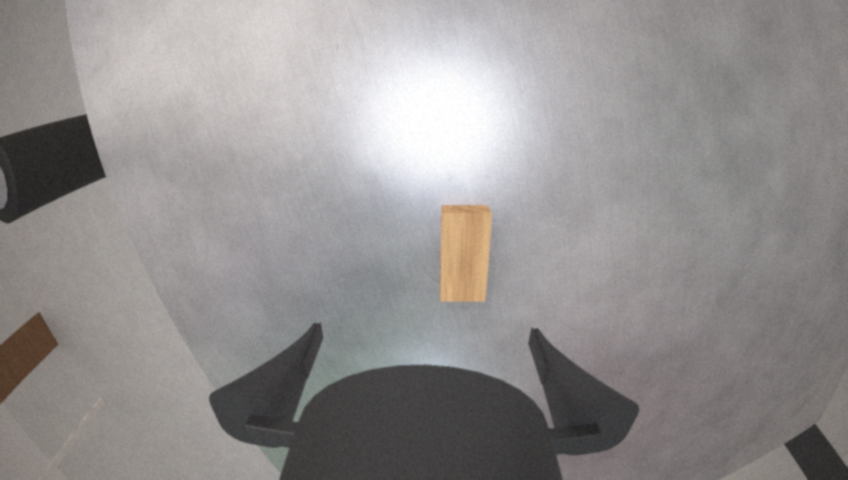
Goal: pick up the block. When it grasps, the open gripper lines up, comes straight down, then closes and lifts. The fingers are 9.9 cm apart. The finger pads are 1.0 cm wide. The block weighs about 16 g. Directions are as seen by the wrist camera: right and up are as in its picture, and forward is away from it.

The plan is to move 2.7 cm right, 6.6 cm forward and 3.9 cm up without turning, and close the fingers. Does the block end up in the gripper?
Yes.

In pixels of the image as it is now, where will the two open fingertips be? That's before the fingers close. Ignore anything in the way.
(389, 247) and (543, 250)

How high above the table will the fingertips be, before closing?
0.6 cm

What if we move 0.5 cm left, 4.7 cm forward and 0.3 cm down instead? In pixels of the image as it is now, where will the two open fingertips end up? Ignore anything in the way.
(334, 317) and (499, 322)

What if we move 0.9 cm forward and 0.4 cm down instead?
(327, 334) and (524, 339)
